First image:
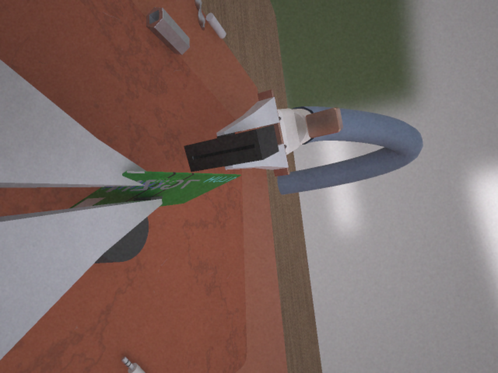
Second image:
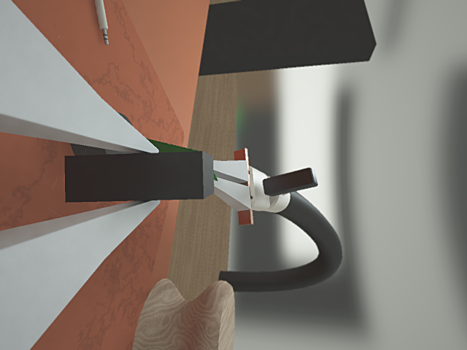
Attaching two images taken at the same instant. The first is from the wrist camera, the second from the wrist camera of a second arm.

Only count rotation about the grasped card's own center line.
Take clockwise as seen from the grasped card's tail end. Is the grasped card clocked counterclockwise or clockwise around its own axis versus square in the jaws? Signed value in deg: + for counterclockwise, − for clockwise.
19
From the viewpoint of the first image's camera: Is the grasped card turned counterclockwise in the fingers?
yes
